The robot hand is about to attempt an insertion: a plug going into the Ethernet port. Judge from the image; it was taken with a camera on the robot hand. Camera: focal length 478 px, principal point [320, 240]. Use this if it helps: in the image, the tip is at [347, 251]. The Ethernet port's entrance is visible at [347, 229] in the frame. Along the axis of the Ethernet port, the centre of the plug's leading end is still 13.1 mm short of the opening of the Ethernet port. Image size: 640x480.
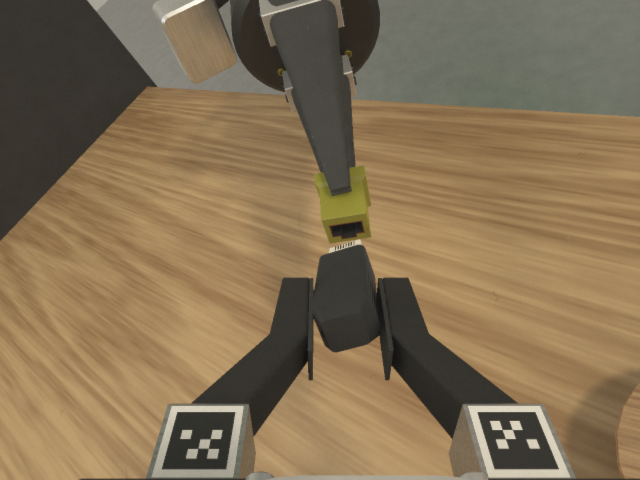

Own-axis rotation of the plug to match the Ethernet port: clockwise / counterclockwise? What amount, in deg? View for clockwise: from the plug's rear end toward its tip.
8° clockwise
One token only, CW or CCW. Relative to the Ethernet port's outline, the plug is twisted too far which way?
CCW
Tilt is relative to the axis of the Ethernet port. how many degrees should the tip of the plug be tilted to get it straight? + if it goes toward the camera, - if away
+34°
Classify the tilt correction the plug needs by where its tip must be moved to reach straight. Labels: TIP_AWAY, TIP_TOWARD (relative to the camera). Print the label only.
TIP_TOWARD
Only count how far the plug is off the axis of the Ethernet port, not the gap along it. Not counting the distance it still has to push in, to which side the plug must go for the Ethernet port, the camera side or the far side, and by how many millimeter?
To the far side, 4 mm.
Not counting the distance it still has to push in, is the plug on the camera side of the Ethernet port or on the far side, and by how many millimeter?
On the camera side, 4 mm.
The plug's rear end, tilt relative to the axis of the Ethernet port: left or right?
left
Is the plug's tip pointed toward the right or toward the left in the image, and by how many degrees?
Toward the right, 2°
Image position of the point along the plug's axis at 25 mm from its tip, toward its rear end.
[346, 281]
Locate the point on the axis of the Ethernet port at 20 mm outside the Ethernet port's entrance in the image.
[350, 273]
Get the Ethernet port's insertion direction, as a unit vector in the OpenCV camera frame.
[-0.04, -0.81, 0.58]
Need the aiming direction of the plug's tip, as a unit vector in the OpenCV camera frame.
[0.06, -0.36, 0.93]
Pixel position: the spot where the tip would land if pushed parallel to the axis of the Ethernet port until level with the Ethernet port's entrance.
[345, 223]
